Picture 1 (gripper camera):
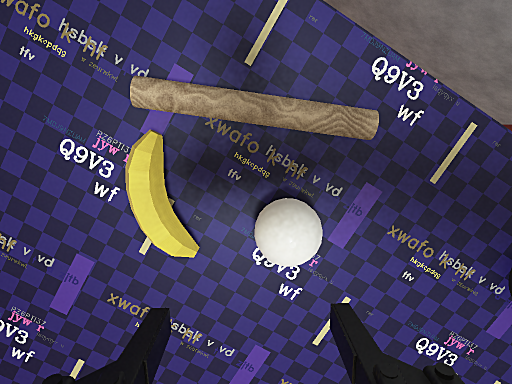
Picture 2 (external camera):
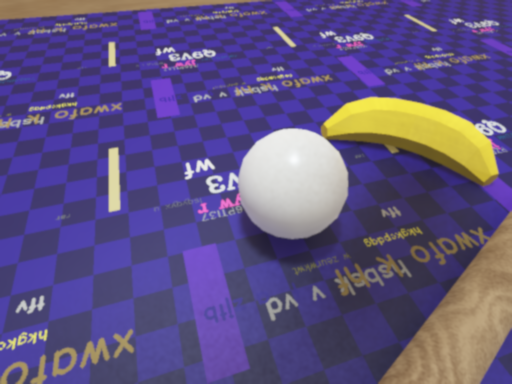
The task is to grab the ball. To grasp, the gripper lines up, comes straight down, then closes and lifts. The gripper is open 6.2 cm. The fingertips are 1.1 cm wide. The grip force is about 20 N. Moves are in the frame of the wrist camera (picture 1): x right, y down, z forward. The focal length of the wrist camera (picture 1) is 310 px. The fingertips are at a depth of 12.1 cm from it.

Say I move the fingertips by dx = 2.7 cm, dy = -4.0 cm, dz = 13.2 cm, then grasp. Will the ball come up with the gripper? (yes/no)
no
